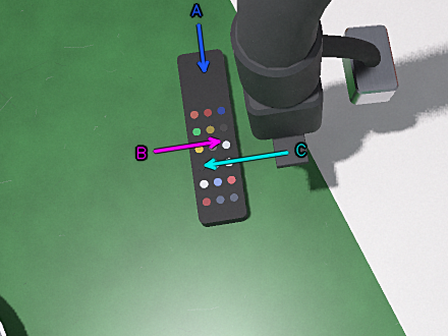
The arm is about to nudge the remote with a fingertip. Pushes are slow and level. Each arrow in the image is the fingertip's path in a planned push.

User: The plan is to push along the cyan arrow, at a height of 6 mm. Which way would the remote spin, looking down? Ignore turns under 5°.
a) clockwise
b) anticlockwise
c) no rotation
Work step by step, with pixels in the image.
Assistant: The push goes from [287, 152] to [206, 165].
In the image, it goes mostly left.
The center of mass is at [212, 137].
The push's line passes below the center of mass.
Pushing left, below the center of mass, turns it clockwise.
Answer: a
